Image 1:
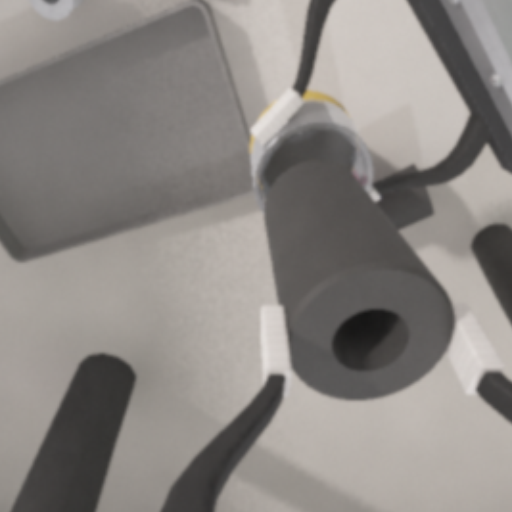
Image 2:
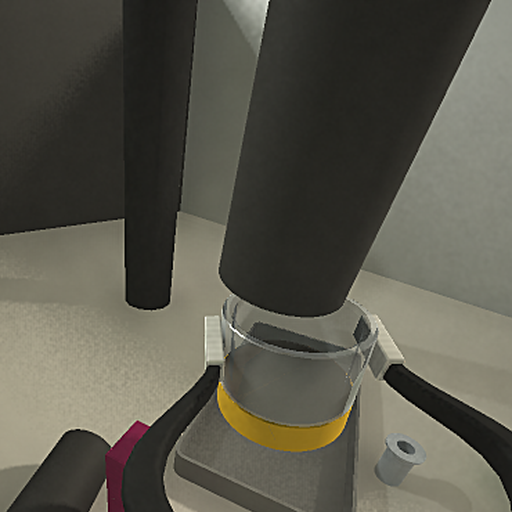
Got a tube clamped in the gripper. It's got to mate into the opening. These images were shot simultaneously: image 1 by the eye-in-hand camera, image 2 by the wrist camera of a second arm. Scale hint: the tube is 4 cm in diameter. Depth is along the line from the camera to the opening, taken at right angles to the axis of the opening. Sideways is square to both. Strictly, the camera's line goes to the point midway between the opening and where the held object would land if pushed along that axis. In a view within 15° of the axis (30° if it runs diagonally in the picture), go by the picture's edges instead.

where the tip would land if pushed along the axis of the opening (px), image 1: [311, 201]
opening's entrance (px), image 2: [297, 312]
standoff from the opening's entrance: 9 mm

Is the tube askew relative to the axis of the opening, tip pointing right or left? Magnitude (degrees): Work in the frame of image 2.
left, 8°

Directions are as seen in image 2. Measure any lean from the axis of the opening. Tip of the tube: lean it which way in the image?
Right
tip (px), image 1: [314, 212]
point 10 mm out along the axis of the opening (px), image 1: [316, 195]
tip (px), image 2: [280, 279]
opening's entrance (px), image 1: [313, 183]
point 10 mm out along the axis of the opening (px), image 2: [303, 283]
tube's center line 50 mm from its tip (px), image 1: [338, 268]
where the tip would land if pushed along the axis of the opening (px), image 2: [276, 304]

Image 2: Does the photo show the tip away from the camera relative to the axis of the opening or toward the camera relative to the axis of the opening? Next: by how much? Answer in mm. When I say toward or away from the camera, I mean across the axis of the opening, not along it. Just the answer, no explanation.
away, 3 mm

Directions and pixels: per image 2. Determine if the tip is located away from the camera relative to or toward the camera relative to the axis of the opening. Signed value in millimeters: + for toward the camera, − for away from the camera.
-3

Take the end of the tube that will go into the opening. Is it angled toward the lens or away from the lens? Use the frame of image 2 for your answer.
Away from the lens

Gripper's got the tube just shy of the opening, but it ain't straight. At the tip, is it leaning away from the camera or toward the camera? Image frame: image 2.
Away
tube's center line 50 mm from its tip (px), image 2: [344, 83]

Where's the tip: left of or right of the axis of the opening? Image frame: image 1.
left
